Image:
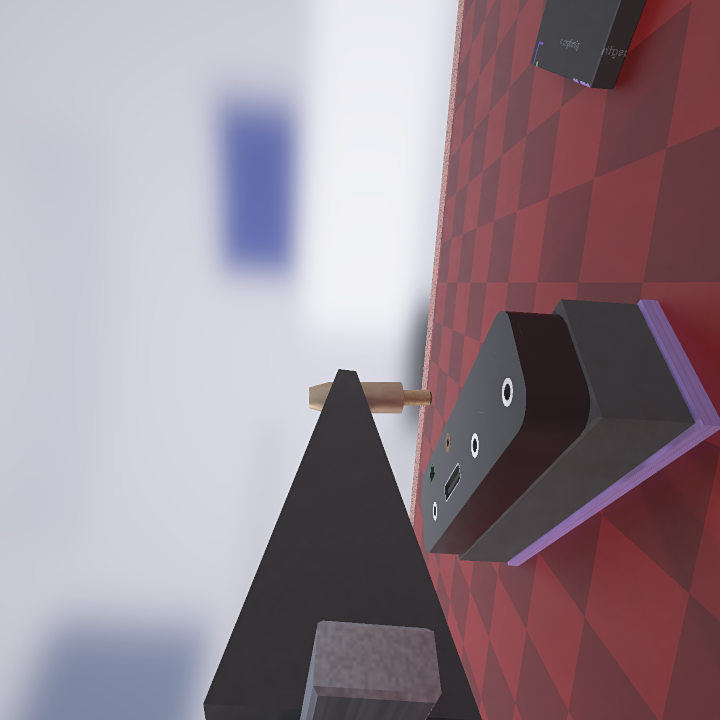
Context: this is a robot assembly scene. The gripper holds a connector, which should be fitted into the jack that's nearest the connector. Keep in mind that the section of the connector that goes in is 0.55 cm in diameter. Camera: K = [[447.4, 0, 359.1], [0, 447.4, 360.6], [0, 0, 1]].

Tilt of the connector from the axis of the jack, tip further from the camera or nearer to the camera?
Further
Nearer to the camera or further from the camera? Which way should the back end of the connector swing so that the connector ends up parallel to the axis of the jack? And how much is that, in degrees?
5° further
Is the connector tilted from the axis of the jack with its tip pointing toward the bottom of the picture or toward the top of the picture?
Up
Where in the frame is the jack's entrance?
(507, 392)
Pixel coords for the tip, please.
(430, 397)
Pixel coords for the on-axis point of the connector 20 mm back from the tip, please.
(375, 397)
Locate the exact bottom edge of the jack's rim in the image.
(507, 400)
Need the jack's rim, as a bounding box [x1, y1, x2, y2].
[504, 383, 510, 400]
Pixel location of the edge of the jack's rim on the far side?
(504, 392)
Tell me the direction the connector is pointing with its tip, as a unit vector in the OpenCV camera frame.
[0.99, 0.01, 0.13]
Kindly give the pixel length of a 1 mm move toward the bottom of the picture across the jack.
2.8
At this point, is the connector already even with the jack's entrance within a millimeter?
No
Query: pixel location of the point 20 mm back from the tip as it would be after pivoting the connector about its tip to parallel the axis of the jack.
(374, 394)
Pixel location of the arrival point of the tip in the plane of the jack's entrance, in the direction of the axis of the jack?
(506, 402)
